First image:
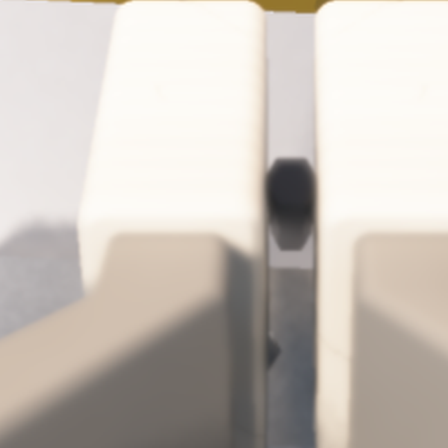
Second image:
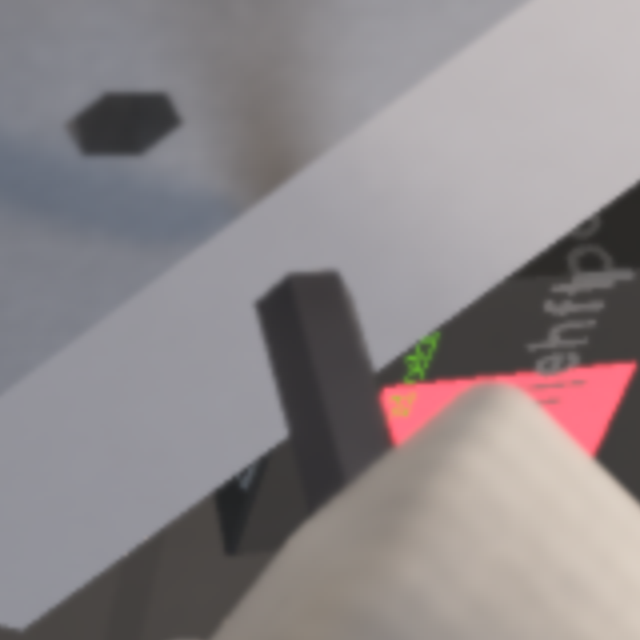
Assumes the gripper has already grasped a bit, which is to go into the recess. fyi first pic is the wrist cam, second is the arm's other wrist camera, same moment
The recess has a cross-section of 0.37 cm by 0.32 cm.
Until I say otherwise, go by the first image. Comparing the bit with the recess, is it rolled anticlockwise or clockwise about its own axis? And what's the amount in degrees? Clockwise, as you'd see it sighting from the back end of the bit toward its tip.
Anticlockwise, 2°
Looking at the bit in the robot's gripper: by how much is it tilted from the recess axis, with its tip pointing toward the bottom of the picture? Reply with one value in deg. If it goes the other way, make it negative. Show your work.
Tip at (291, 233)
30 mm back along its center line: (291, 198)
If it were straight, that would be at (324, 186)
The difference has a component of 12.1 px toward the bottom of the picture
At about 15.87 px/mm, that's 12.1 / 15.87 = 0.8 mm
Its back end leans asin(0.8 / 30) = 2° that way, so its tip points toward the top of the picture
Final answer: -2
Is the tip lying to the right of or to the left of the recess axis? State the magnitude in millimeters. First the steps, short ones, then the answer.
Tip at (291, 233), recess at (258, 349)
Gap along the axis ≈ 2.3 mm
Pushed straight in, it lands at (289, 236)
Its miss has a component of 30.1 px to the right
Scale that way ≈ 12.19 px/mm
Offset = 30.1 / 12.19 = 2.5 mm
Final answer: Right, 2.5 mm
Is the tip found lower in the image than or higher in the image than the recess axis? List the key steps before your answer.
Tip at (291, 233), recess at (258, 349)
Gap along the axis ≈ 2.3 mm
Pushed straight in, it lands at (289, 236)
Its miss has a component of 113.8 px toward the top of the picture
Scale that way ≈ 12.28 px/mm
Offset = 113.8 / 12.28 = 9.3 mm
Final answer: Higher
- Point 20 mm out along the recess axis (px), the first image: (273, 342)
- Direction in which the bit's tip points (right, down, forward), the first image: [0.00, 0.16, 0.99]
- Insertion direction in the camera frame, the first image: [-0.07, 0.19, 0.98]
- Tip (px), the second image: (302, 295)
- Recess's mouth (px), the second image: (124, 124)
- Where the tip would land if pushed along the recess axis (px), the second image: (290, 242)
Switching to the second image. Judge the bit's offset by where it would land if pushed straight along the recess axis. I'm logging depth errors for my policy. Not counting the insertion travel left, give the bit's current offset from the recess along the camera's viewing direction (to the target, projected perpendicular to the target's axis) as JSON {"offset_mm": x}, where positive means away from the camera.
{"offset_mm": 8.6}
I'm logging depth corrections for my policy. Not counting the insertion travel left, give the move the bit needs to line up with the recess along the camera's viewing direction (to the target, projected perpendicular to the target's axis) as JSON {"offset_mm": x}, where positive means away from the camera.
{"offset_mm": -8.6}
